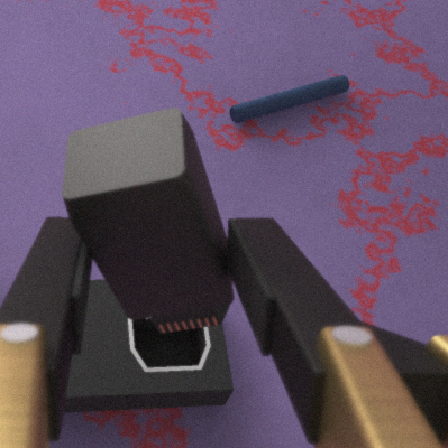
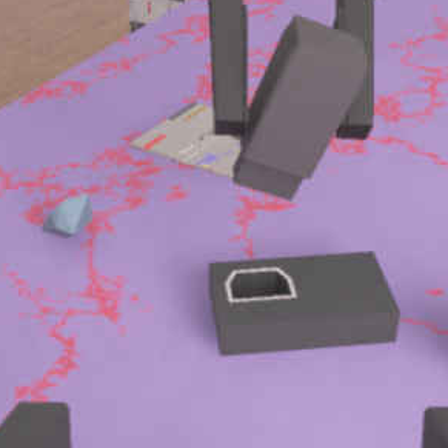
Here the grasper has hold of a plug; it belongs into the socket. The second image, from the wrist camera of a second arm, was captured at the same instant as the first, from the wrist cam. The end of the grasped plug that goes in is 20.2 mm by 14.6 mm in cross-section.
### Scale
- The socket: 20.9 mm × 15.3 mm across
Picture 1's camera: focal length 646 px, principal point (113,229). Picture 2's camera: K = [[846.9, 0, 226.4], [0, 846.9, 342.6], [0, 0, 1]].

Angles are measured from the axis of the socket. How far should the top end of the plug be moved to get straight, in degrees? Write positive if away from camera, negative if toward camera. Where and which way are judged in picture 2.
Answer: +4°
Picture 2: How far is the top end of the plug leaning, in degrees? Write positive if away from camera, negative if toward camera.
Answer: -4°
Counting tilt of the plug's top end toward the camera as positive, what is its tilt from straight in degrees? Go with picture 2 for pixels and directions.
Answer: 4°
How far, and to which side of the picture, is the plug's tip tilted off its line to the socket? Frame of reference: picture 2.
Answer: 22° to the left
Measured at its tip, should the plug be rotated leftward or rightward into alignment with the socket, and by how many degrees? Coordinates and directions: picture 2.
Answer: Rightward, 22°
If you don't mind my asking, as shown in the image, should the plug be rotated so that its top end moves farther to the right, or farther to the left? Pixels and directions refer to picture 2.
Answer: Its top end should move 22° farther to the left.
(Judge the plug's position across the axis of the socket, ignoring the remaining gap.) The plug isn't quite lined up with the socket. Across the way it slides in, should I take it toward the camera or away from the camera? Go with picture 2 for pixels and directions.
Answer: toward
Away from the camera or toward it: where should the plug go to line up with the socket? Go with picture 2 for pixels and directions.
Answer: Toward it
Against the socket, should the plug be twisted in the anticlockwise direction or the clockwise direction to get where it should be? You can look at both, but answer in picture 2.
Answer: anticlockwise
